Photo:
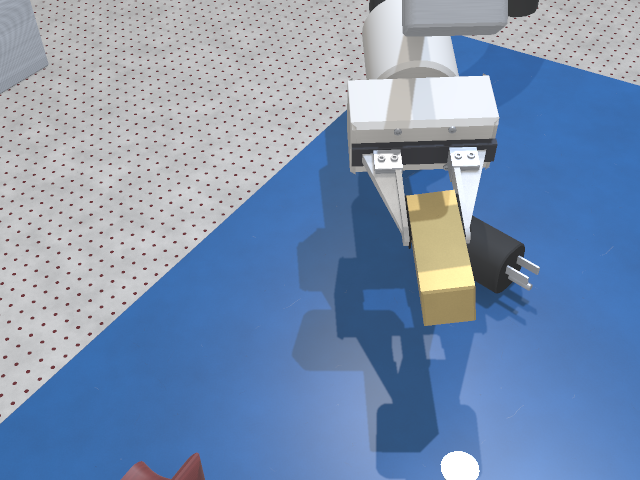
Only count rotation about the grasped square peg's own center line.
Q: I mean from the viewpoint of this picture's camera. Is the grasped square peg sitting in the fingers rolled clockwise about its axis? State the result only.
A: No

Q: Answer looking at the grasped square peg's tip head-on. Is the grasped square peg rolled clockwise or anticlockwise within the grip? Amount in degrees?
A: Anticlockwise, 7.1 degrees
